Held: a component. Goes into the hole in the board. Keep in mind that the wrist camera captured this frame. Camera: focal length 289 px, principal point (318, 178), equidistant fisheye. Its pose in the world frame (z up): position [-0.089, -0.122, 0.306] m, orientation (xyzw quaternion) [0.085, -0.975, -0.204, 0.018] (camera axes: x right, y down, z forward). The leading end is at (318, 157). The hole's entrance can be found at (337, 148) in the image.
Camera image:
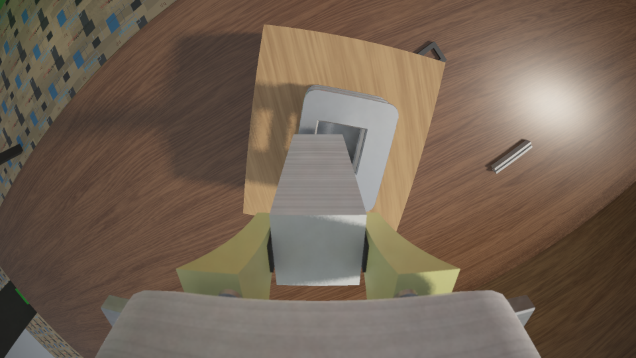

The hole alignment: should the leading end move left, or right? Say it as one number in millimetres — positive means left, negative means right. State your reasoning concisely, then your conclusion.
Leading end at (318, 157), hole at (337, 148)
Gap along the axis ≈ 12.2 mm
Pushed straight in, it lands at (318, 151)
Its miss has a component of 20.1 px left
Scale that way ≈ 1.49 px/mm
Offset = 20.1 / 1.49 = 13.5 mm
Final answer: -13.5

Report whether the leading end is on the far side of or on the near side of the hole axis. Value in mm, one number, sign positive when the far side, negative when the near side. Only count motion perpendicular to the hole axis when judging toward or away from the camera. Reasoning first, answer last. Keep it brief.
Leading end at (318, 157), hole at (337, 148)
Gap along the axis ≈ 12.2 mm
Pushed straight in, it lands at (318, 151)
Its miss has a component of 0.8 px to the far side
Scale that way ≈ 1.42 px/mm
Offset = 0.8 / 1.42 = 0.6 mm
Final answer: 0.6

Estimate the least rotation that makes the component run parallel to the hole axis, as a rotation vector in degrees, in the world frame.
[0, 0, 0]

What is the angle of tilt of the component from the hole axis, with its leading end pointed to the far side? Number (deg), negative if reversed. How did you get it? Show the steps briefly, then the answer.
If it were straight, the component would be seen about 19° from end-on
It's seen about 19° from end-on
Its tail end leans 19 - 19 = 0°
Final answer: 0

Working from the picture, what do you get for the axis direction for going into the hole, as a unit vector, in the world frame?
[0.00, 0.00, -1.00]

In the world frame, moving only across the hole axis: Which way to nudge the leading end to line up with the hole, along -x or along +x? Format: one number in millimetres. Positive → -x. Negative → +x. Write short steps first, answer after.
Move right ≈ 13.5 mm, along [-0.96, -0.28, 0.00]
Move to the far side ≈ -0.6 mm, along [-0.28, 0.96, 0.00]
x: 13.5 × -0.96 + -0.6 × -0.28 = -12.8 mm
Final answer: 12.8

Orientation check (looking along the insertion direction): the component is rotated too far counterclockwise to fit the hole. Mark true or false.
True

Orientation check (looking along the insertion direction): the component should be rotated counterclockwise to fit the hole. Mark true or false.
False
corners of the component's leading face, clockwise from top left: (293, 134), (342, 134), (341, 179), (294, 179)
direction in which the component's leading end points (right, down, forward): [0.00, -0.40, 0.92]
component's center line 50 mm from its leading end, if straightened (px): (318, 192)
